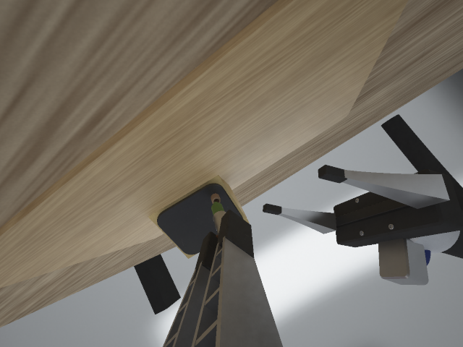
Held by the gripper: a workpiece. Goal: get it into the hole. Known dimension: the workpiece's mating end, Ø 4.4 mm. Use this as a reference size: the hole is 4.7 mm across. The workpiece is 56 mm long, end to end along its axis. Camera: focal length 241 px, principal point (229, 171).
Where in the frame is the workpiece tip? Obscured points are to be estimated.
(215, 203)
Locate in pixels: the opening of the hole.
(216, 201)
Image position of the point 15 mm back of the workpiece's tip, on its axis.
(219, 215)
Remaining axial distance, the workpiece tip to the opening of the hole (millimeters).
1.3 mm
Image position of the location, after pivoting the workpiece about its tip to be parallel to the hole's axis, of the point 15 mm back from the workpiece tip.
(219, 215)
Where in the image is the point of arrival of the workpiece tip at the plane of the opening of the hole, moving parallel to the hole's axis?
(215, 203)
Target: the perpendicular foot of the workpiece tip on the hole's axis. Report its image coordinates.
(216, 202)
